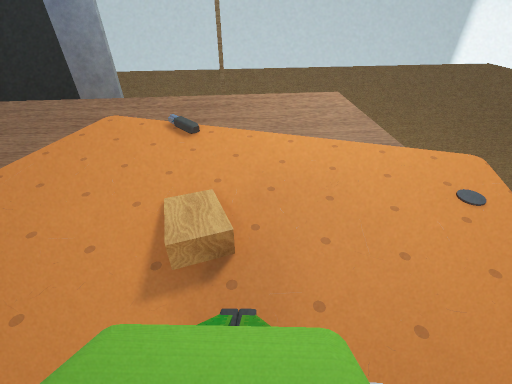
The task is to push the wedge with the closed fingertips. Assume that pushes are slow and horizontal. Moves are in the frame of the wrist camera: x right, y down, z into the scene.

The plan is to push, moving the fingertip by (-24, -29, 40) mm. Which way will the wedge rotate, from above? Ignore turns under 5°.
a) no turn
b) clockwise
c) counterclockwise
a

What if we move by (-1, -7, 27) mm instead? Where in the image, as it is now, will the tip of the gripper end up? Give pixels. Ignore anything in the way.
(240, 282)

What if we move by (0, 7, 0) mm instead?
(239, 330)

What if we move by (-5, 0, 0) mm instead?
(228, 316)
